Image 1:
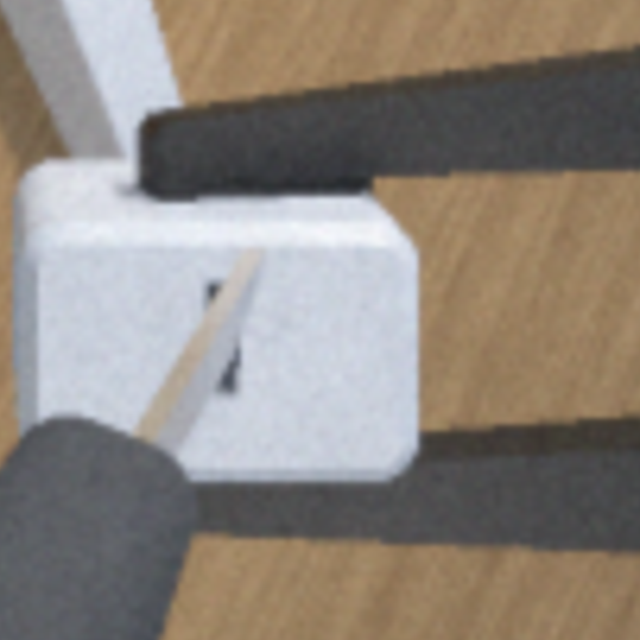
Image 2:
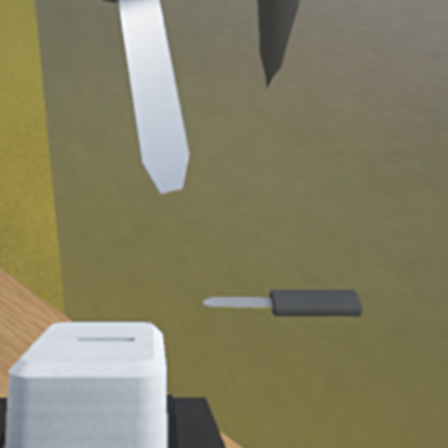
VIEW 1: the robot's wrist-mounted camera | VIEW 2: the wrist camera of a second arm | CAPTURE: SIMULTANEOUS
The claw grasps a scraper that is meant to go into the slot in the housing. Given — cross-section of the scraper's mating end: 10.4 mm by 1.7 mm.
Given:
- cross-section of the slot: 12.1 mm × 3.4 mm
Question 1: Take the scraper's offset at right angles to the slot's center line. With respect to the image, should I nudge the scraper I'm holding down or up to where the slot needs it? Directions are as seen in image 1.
down
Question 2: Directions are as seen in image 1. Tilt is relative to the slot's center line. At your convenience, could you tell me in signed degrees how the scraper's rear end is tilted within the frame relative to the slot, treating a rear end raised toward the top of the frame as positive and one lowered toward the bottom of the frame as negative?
-8°
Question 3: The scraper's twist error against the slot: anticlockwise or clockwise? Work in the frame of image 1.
The twist error is clockwise.
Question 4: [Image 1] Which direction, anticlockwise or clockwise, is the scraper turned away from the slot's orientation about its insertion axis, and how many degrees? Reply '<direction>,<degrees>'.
clockwise,16
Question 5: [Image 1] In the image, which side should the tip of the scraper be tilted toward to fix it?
Left
